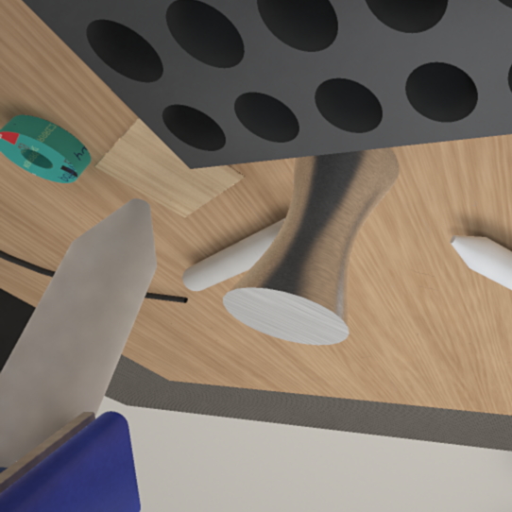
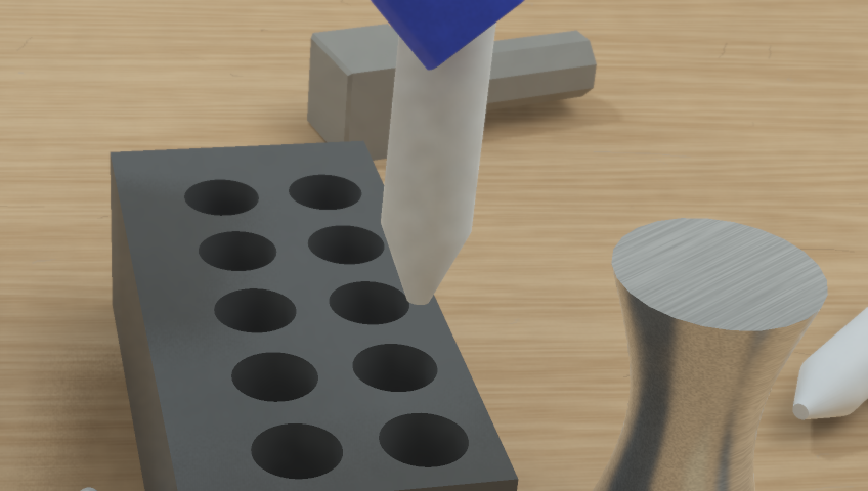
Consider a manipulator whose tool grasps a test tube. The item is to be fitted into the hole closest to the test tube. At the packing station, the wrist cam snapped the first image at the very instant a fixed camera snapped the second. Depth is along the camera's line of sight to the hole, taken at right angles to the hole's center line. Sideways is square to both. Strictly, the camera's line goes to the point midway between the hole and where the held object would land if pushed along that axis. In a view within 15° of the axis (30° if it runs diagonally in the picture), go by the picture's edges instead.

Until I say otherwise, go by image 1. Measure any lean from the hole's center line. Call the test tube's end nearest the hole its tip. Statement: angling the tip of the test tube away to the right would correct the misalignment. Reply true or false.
true
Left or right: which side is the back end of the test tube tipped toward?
Right
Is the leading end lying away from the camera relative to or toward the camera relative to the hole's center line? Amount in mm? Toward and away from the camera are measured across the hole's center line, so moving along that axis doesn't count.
Toward, 4 mm
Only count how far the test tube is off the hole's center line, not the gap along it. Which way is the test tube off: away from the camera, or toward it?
toward
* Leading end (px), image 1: [140, 203]
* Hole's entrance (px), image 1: [194, 128]
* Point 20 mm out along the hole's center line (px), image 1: [155, 186]
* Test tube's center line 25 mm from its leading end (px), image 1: [91, 307]
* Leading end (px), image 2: [418, 300]
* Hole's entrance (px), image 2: [423, 439]
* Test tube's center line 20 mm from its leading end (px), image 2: [429, 190]
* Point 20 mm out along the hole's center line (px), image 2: [432, 345]
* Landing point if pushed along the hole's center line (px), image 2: [406, 430]
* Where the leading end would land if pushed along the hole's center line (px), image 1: [197, 120]
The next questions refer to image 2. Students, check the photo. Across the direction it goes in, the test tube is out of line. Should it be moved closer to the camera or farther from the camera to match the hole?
Closer
